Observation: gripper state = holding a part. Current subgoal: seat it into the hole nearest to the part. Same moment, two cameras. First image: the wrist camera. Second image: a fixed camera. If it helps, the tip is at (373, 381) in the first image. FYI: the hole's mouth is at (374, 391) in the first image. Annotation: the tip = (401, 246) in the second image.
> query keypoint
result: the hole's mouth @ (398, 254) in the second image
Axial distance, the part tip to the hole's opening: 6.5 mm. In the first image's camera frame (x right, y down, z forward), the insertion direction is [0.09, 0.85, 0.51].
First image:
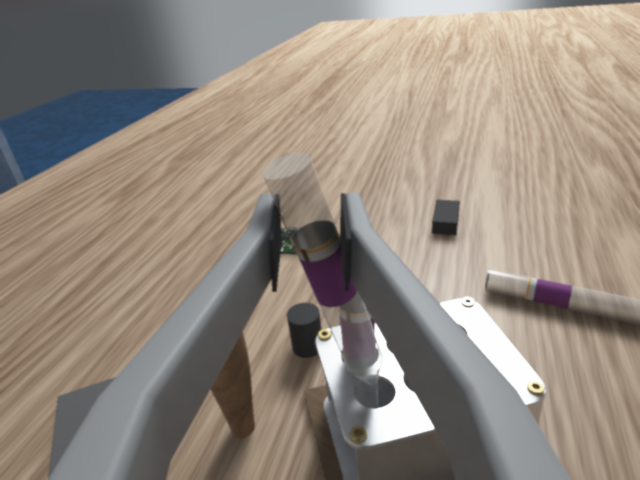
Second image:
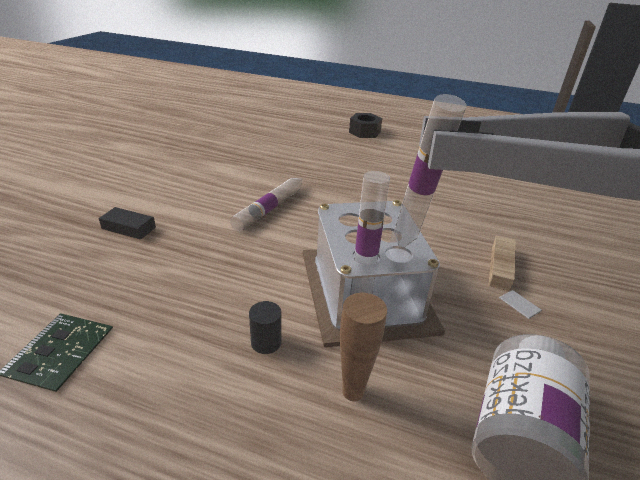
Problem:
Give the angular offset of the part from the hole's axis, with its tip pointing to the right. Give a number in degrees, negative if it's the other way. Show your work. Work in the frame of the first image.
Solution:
Tip at (373, 381)
50 mm back along its center line: (338, 296)
If it were straight, that would be at (368, 286)
The difference has a component of 29.8 px to the left
At about 2.77 px/mm, that's 29.8 / 2.77 = 10.8 mm
Its tail end leans asin(10.8 / 50) = 12° that way, so its tip points to the right
Answer: 12

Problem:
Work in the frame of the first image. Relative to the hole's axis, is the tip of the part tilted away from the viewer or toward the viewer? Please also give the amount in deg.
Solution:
away, 4 deg
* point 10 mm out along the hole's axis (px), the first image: (374, 374)
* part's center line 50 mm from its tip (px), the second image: (421, 188)
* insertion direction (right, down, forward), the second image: [-0.05, 0.82, 0.58]
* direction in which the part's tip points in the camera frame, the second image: [-0.09, 0.67, 0.74]
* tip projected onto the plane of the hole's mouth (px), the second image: (399, 254)
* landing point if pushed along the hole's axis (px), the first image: (373, 392)

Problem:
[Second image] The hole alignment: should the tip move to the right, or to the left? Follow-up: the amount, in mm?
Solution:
left, 0.7 mm
